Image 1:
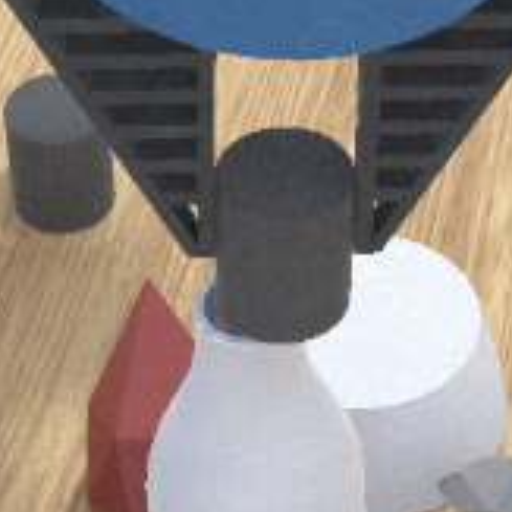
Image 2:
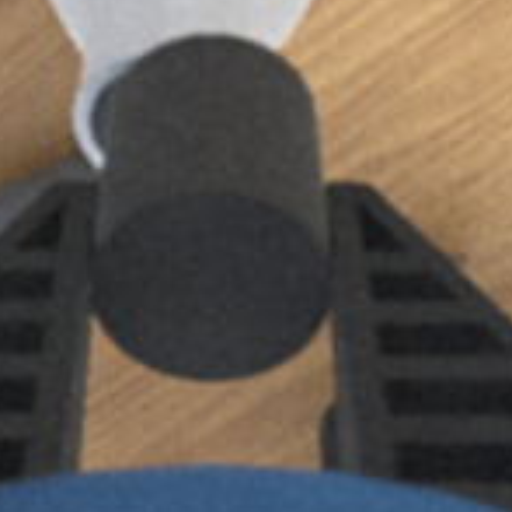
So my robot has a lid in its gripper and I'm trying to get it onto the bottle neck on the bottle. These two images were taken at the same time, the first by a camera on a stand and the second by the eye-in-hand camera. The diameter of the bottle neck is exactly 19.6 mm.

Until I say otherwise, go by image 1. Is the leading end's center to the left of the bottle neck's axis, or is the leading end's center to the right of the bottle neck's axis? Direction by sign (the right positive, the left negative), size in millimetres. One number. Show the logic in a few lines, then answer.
Leading end at (282, 296), bottle neck at (248, 304)
Gap along the axis ≈ 0.7 mm
Pushed straight on, it lands at (282, 299)
Its miss has a component of 35.0 px to the right
Scale that way ≈ 5.66 px/mm
Offset = 35.0 / 5.66 = 6.2 mm
Answer: 6.2
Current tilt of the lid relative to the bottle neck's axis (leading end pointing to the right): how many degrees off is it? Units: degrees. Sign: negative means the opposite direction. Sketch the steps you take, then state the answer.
Leading end at (282, 296)
20 mm back along its center line: (284, 215)
If it were straight, that would be at (280, 217)
The difference has a component of 4.6 px to the right
At about 5.79 px/mm, that's 4.6 / 5.79 = 0.8 mm
Its rear end leans asin(0.8 / 20) = 2° that way, so its leading end points to the left
Answer: -2
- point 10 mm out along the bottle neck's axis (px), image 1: (246, 265)
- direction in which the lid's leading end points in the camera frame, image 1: [-0.10, 0.78, 0.62]
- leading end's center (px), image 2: (212, 124)
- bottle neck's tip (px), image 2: (158, 125)
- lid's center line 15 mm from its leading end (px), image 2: (211, 202)
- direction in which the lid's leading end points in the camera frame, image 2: [0.00, -0.61, 0.79]
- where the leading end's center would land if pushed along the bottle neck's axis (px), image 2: (212, 121)
